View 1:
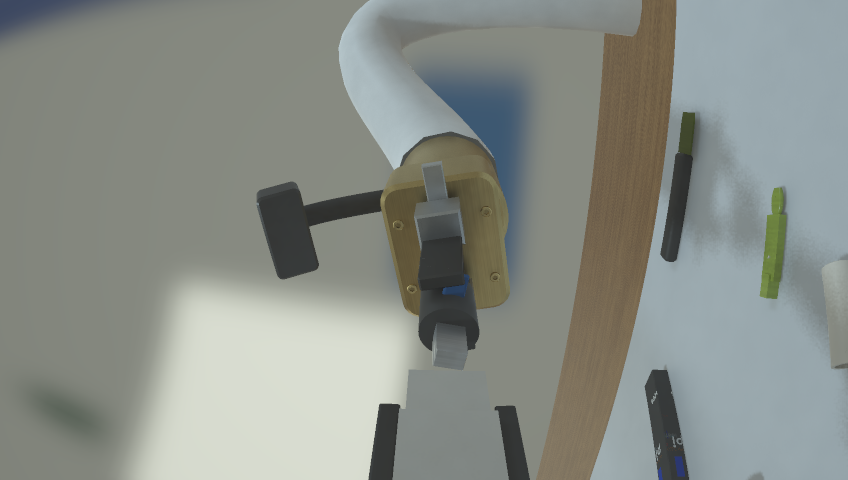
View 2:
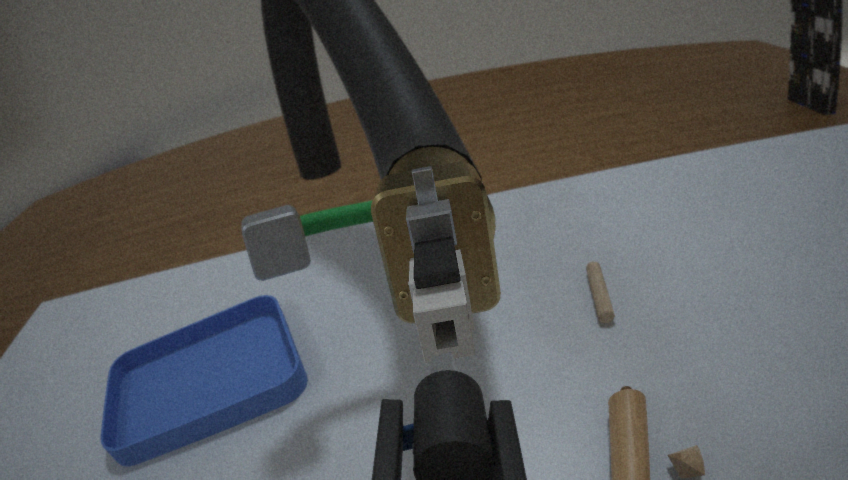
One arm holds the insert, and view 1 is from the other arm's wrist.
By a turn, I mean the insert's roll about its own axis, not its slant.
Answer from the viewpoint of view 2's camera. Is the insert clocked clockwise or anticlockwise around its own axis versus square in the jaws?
Anticlockwise
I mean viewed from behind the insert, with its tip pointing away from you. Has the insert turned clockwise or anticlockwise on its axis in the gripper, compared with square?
Anticlockwise
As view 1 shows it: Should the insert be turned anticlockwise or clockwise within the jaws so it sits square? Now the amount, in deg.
21° anticlockwise
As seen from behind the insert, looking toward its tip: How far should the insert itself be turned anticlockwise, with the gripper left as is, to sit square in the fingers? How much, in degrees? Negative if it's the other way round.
-21
